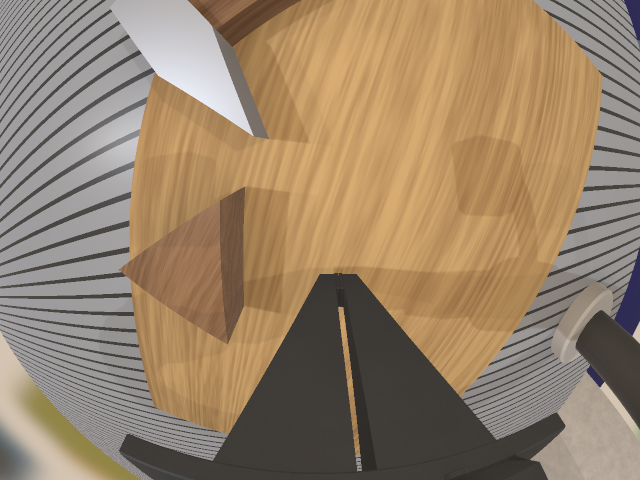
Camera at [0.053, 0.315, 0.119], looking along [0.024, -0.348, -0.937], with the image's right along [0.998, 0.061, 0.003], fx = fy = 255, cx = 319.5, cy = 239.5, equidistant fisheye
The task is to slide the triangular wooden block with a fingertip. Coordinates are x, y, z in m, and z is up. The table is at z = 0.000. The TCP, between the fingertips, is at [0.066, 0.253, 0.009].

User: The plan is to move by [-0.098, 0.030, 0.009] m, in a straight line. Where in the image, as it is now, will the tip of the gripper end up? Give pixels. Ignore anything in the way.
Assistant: [141, 221]

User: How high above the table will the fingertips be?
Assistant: 0.019 m

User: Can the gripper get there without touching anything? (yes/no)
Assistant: no
